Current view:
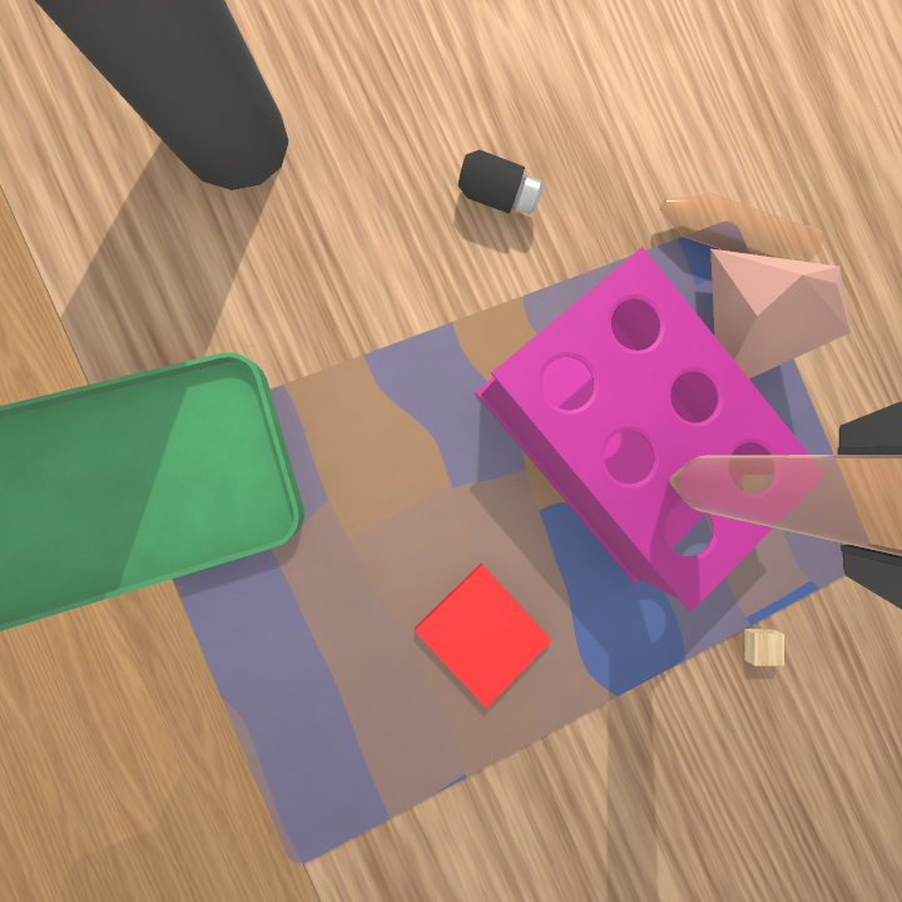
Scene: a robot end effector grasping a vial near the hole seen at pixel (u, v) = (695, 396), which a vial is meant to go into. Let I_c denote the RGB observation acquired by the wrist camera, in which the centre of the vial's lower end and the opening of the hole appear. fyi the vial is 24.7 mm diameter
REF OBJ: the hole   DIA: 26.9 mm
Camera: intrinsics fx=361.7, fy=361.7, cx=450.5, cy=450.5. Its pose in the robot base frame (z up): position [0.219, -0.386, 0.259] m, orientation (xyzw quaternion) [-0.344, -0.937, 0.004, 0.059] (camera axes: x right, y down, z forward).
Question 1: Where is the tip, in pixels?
[675, 480]
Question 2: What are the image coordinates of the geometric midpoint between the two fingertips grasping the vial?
[854, 499]
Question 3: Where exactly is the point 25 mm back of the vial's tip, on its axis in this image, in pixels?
[711, 484]
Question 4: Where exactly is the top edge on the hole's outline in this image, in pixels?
[692, 370]
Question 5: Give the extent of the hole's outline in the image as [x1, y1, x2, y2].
[671, 370, 719, 422]
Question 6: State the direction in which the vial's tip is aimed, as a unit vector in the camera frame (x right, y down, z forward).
[0.01, 0.02, 1.00]
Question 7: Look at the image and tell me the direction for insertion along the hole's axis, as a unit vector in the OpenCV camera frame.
[-0.11, 0.05, 0.99]
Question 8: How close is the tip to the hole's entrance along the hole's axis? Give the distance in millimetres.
2.5 mm
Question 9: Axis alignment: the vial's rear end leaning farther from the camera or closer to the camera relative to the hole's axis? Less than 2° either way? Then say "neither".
Closer
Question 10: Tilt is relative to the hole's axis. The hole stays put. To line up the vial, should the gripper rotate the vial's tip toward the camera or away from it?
Rotate the tip 6.9° toward the camera.
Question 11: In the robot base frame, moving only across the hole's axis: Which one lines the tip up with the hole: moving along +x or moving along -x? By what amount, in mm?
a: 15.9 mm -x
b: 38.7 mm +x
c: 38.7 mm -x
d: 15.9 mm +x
c
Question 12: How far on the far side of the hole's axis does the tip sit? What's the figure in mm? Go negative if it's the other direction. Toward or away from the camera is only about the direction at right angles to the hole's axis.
-19.1
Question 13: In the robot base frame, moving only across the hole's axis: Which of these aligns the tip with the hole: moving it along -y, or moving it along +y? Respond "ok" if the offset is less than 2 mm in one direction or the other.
-y
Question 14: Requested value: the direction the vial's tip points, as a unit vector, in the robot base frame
[-0.11, 0.05, -0.99]
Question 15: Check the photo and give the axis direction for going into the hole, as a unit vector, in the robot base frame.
[0.00, 0.00, -1.00]
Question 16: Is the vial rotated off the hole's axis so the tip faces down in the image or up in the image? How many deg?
1.0° up
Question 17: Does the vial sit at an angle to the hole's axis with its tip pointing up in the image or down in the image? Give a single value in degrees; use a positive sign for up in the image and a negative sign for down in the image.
1.0
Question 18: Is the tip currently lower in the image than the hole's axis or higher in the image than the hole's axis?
Lower
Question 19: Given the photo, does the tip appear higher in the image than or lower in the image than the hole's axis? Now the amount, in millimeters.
41.0 mm lower
